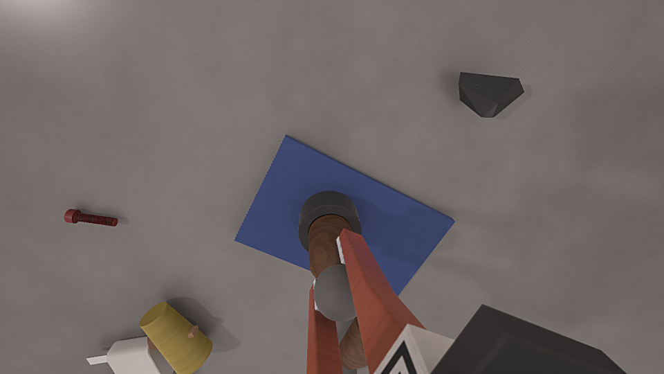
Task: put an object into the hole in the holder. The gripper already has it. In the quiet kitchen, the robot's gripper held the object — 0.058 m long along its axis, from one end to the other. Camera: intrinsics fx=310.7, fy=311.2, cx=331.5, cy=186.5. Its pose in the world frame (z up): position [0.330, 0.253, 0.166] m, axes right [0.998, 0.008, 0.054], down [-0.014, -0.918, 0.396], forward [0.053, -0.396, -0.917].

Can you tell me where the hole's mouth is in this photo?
[330, 233]
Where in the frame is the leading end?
[330, 234]
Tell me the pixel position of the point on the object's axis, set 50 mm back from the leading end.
[341, 297]
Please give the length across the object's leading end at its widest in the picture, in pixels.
42 px
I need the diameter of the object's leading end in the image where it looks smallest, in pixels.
37 px
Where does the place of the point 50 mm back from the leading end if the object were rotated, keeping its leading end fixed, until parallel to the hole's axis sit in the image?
[336, 304]
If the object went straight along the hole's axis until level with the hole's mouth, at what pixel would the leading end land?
[330, 233]
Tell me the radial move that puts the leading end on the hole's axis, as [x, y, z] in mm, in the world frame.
[0.0, 0.1, 0.0]
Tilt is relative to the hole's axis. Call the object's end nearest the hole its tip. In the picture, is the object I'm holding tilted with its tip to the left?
Yes
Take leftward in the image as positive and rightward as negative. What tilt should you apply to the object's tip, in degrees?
-2°
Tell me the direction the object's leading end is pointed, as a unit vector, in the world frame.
[-0.04, -0.07, -1.00]
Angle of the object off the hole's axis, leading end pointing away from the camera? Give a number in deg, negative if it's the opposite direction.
4
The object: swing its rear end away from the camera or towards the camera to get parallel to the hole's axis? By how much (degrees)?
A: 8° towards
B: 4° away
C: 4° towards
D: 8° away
B
